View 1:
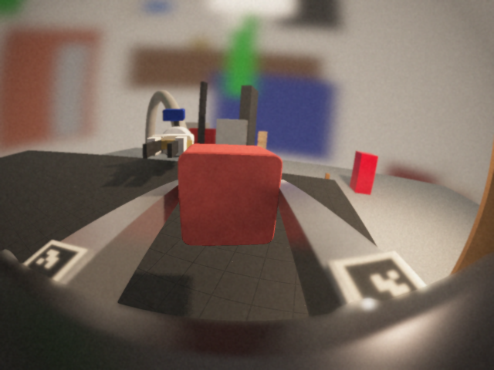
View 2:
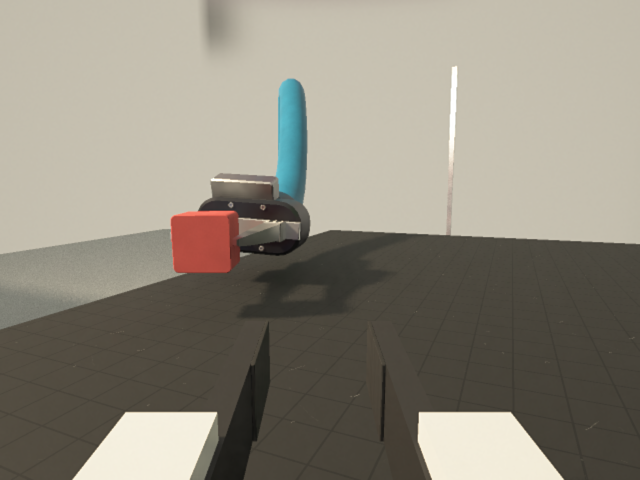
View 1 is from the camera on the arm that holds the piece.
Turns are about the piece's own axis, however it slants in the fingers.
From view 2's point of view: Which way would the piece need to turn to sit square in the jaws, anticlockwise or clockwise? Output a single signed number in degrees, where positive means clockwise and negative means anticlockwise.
4
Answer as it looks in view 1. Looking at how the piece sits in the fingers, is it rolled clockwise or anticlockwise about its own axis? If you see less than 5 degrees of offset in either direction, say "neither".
neither
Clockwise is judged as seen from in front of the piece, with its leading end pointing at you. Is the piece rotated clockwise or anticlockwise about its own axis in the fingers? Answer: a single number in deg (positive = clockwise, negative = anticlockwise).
-4
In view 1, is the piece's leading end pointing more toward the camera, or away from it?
away
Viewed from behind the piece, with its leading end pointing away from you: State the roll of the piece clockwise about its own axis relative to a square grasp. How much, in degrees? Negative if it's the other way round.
4
